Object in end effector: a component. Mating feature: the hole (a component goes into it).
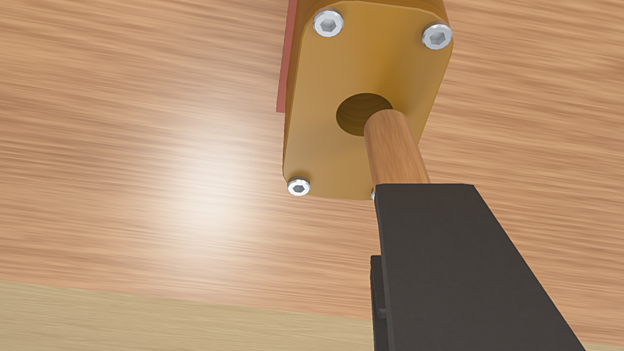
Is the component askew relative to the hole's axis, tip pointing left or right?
left
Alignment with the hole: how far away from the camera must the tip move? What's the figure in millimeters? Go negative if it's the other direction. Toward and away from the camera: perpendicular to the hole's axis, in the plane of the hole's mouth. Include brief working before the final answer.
Tip at (386, 129), hole at (364, 115)
Gap along the axis ≈ 2.6 mm
Pushed straight in, it lands at (386, 122)
Its miss has a component of 9.5 px away from the camera
Scale that way ≈ 2.83 px/mm
Offset = 9.5 / 2.83 = 3.4 mm
=> -3.4
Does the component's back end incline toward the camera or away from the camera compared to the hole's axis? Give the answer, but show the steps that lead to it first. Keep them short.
If it were straight, the component would be seen about 43° from end-on
It's seen about 26° from end-on
Its back end leans 43 - 26 = 17° toward the camera, so its tip points away from the camera
=> toward
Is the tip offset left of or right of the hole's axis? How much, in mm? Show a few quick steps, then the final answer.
Tip at (386, 129), hole at (364, 115)
Gap along the axis ≈ 2.6 mm
Pushed straight in, it lands at (386, 122)
Its miss has a component of 20.5 px right
Scale that way ≈ 3.83 px/mm
Offset = 20.5 / 3.83 = 5.4 mm
=> right, 5.4 mm
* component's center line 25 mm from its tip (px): (399, 176)
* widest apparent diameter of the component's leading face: 38 px
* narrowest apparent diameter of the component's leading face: 34 px
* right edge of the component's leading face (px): (405, 126)
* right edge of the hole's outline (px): (393, 112)
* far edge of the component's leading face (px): (388, 145)
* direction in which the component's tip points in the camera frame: [0.00, -0.49, 0.87]
